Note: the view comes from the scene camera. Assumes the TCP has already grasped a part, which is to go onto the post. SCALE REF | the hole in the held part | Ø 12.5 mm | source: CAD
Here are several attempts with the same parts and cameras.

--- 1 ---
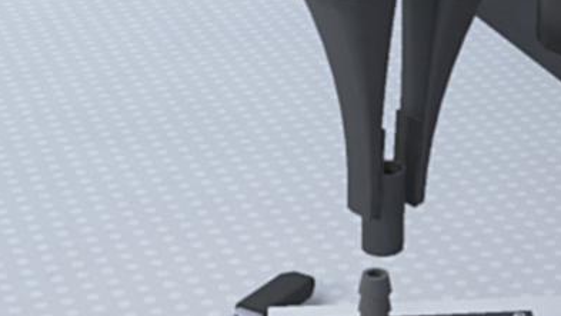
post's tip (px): [375, 273]
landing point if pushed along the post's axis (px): [382, 277]

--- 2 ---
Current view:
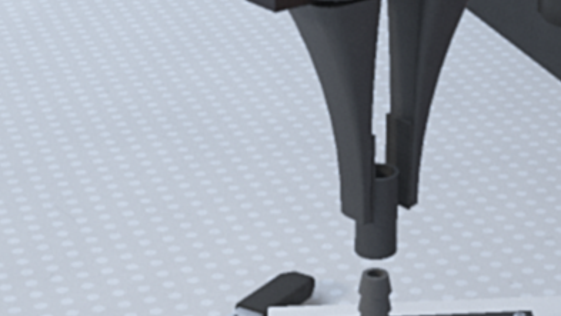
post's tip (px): [375, 273]
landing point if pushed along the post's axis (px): [375, 273]

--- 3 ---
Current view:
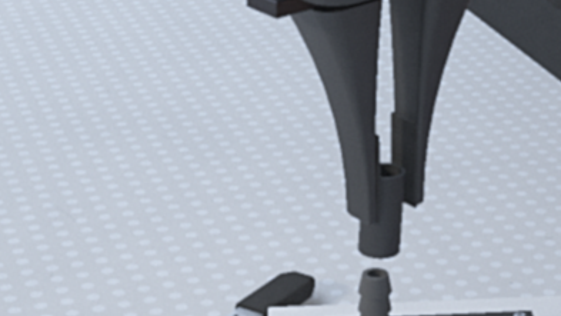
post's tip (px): [375, 273]
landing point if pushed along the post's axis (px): [378, 269]

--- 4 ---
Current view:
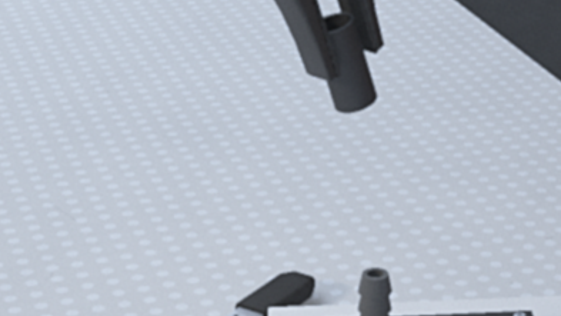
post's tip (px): [375, 273]
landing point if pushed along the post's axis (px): [353, 281]

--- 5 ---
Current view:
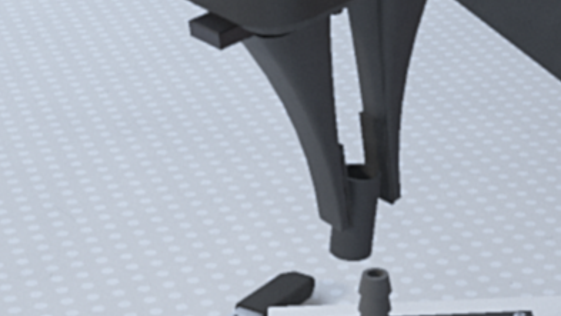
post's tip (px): [375, 273]
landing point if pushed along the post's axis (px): [349, 282]

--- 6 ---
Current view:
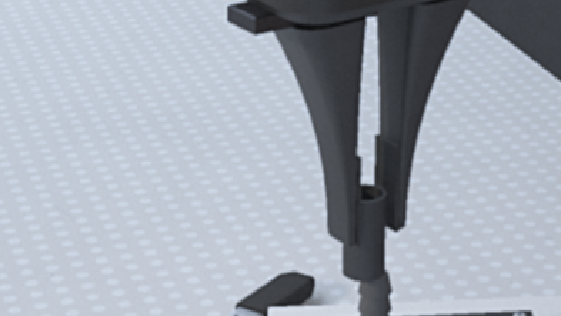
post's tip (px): [375, 273]
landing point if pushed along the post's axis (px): [363, 276]
